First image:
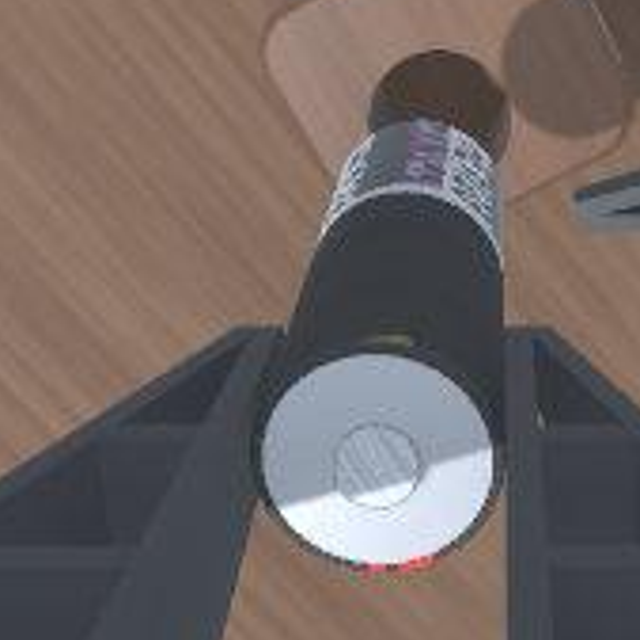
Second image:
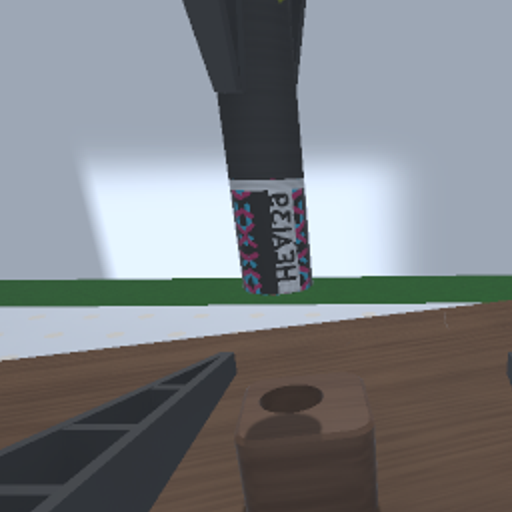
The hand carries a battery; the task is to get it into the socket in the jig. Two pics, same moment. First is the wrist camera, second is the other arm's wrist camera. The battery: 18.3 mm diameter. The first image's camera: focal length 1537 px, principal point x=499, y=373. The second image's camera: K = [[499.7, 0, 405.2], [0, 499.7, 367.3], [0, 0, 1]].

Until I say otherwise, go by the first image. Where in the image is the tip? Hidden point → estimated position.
x=420, y=201
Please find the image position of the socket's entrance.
x=439, y=122
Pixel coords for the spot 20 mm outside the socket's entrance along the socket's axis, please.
x=434, y=164
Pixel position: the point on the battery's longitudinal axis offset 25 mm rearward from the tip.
x=408, y=276
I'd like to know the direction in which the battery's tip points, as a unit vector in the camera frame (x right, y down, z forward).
[0.00, -0.39, 0.92]
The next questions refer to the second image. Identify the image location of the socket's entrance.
x=291, y=398
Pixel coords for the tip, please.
x=278, y=287
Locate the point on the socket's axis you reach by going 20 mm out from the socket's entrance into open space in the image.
x=284, y=334
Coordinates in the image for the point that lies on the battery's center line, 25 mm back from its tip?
x=268, y=189
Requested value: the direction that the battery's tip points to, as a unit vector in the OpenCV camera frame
[0.01, 0.92, 0.39]
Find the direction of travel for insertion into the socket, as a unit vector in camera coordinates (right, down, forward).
[0.02, 0.92, 0.39]
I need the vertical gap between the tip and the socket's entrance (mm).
33.1 mm
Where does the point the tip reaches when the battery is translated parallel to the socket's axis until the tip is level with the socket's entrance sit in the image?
x=291, y=396
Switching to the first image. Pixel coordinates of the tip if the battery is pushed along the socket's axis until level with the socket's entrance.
x=432, y=126
